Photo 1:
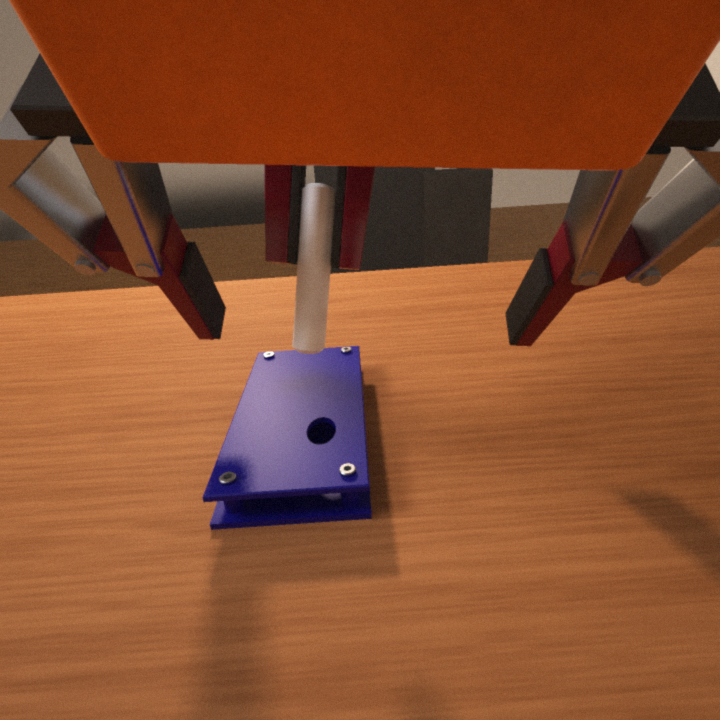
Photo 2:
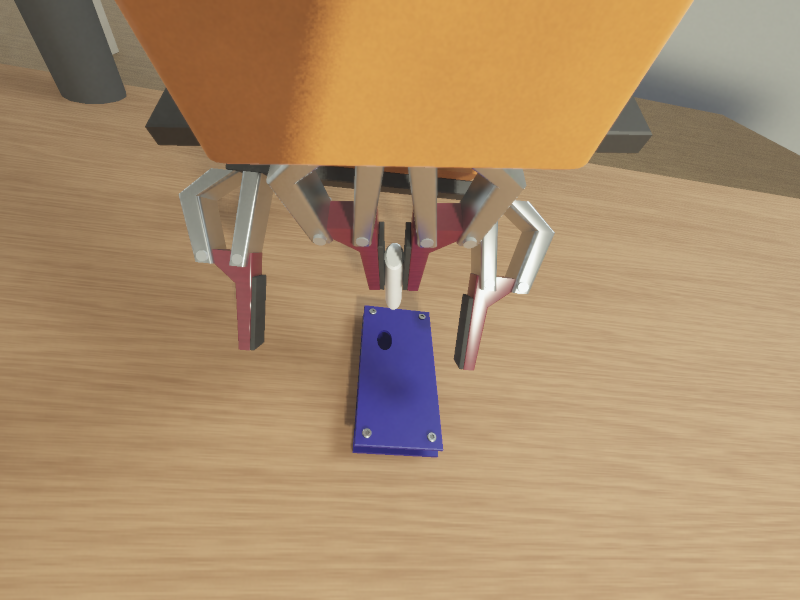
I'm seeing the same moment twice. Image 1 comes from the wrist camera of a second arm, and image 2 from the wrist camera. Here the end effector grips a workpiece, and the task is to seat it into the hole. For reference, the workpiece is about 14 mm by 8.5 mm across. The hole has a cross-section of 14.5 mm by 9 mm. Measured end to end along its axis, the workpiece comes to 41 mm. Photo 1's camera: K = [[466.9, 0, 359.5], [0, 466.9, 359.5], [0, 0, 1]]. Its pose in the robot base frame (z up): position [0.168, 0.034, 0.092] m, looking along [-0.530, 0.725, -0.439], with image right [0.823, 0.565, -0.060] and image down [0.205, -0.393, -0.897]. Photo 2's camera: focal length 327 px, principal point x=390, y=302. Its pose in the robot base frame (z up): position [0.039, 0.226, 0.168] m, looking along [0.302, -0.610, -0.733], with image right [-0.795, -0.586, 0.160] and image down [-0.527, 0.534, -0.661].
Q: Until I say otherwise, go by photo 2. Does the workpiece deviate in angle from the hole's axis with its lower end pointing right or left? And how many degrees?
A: right, 6°
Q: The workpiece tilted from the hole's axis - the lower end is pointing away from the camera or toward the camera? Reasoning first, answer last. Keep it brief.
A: If it were straight, the workpiece would be seen about 44° from end-on
It's seen about 27° from end-on
Its top leans 44 - 27 = 17° toward the camera, so its lower end points away from the camera
=> away
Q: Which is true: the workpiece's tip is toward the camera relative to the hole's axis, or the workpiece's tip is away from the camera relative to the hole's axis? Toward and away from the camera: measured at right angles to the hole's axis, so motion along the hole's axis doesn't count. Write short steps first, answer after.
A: Photo 2: lower end at x=393, y=298, hole at x=384, y=339
Photo 1: lower end at x=308, y=350, hole at x=321, y=430
Let g be the gap along the axis, d the offset away from photo 2's camera, and s the offset to the right in photo 2
s ≈ -0.9 mm
In photo 2 it looks 22.6 mm out along the axis: 0.59 g + 0.81 d = 22.6
In photo 1 it looks 21.1 mm out along the axis: 0.83 g - 0.54 d + 0.16 s = 21.1
Solving: g = 29.7 mm, d = 6.3 mm
=> away
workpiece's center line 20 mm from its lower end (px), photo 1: x=313, y=273
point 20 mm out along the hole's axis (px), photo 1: x=314, y=371
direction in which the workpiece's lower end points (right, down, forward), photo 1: [-0.09, 0.98, 0.17]
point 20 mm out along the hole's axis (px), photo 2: x=390, y=318
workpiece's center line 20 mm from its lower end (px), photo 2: x=393, y=279
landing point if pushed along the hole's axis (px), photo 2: x=385, y=331
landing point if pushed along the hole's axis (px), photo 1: x=319, y=442
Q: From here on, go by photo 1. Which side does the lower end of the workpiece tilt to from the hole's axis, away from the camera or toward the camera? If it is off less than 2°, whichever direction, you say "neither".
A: toward
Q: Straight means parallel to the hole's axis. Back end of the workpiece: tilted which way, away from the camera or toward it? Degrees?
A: Away from the camera, 15°
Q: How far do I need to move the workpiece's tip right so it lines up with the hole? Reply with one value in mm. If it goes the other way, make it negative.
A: +0.9
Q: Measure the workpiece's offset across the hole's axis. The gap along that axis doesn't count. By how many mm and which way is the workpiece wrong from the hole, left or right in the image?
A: 0.9 mm left
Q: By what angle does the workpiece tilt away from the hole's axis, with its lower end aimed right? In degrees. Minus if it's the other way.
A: -10
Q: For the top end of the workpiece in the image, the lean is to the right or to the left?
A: right
